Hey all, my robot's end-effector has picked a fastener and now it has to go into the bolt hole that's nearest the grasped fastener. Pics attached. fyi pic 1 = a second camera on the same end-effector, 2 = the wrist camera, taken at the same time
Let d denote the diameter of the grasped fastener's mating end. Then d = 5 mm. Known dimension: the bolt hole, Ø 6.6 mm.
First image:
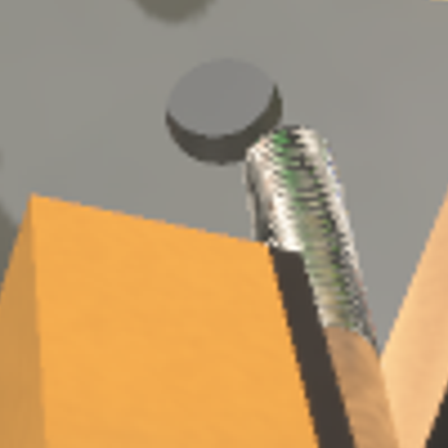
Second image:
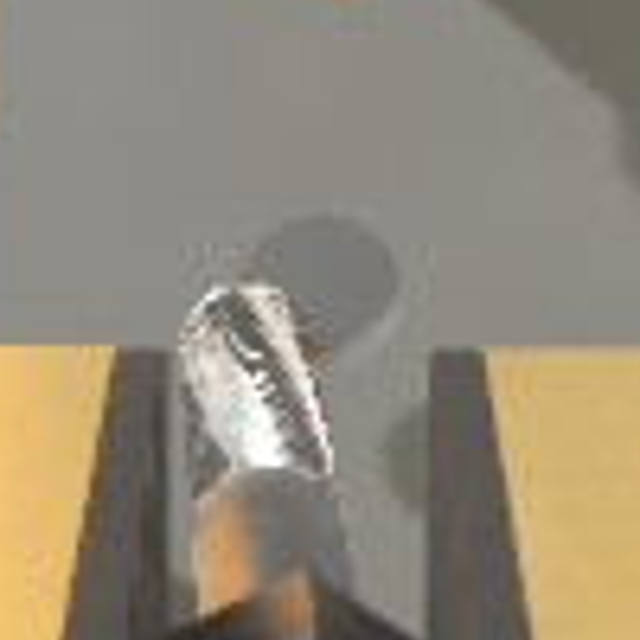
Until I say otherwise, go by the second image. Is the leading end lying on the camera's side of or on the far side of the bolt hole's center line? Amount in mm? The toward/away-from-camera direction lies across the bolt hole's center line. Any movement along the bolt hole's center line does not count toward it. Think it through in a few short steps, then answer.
The second image: leading end at x=244, y=341, bolt hole at x=321, y=293
The first image: leading end at x=289, y=164, bolt hole at x=224, y=112
Let g be the gap along the axis, d the offset away from the second image's camera, and s the offset to the right in the second image
s ≈ -3.0 mm
In the second image it looks 1.7 mm out along the axis: 0.32 g + 0.95 d + 0.04 s = 1.7
In the first image it looks 3.5 mm out along the axis: 0.49 g - 0.75 d - 0.44 s = 3.5
Solving: g = 4.9 mm, d = 0.3 mm
So: Far side, 0.3 mm
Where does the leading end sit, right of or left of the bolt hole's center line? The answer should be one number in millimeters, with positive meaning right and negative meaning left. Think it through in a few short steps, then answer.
Leading end at x=244, y=341, bolt hole at x=321, y=293
Gap along the axis ≈ 5.0 mm
Pushed straight in, it lands at x=247, y=299
Its miss has a component of 74.4 px left
Scale that way ≈ 24.97 px/mm
Offset = 74.4 / 24.97 = 3.0 mm
So: -3.0
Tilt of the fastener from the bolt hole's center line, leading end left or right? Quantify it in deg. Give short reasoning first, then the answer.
Leading end at x=244, y=341
20 mm back along its center line: x=270, y=549
If it were straight, that would be at x=232, y=551
The difference has a component of 38.3 px right
At about 31.26 px/mm, that's 38.3 / 31.26 = 1.2 mm
Its tail end leans asin(1.2 / 20) = 3° that way, so its leading end points left
So: Left, 3 deg
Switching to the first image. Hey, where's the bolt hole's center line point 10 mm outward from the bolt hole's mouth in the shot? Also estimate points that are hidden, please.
x=247, y=207
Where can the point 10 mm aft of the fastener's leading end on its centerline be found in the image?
x=308, y=266
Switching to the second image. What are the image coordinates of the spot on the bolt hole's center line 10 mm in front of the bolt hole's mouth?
x=323, y=381
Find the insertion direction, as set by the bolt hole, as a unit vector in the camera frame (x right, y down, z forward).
[-0.01, -0.17, 0.98]
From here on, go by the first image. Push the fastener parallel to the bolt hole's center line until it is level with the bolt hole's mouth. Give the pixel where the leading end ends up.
x=276, y=119
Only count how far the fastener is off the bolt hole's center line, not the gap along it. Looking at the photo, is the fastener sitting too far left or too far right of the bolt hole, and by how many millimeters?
Too far right, 2.7 mm
